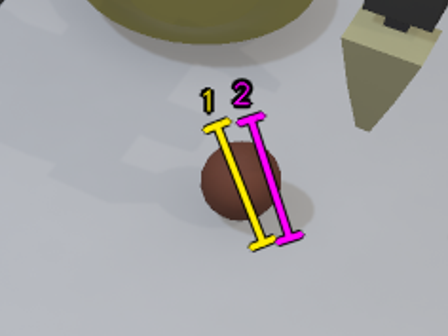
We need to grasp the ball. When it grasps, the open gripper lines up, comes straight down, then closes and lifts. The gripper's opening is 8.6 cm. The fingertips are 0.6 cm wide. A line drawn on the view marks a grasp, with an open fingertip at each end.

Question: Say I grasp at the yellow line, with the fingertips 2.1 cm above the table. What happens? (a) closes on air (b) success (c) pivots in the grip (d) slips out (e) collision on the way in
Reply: b
